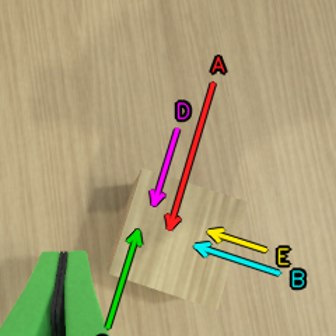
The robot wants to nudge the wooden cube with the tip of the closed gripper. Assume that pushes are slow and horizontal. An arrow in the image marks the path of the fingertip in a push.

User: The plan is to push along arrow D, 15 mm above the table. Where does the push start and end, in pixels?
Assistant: From [177, 130] to [154, 203]

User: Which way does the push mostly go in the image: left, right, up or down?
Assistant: down

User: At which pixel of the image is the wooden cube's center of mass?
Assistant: [169, 238]

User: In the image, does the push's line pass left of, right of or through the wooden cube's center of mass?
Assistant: Left of it

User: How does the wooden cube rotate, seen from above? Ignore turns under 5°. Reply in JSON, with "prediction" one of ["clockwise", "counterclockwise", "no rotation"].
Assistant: {"prediction": "counterclockwise"}
